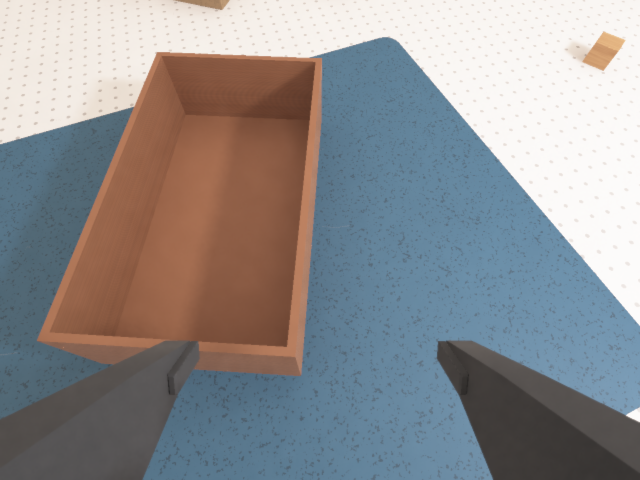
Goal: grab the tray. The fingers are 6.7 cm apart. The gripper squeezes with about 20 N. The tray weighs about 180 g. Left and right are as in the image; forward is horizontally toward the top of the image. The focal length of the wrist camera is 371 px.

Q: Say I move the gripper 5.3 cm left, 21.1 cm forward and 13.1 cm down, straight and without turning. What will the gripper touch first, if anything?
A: The tray
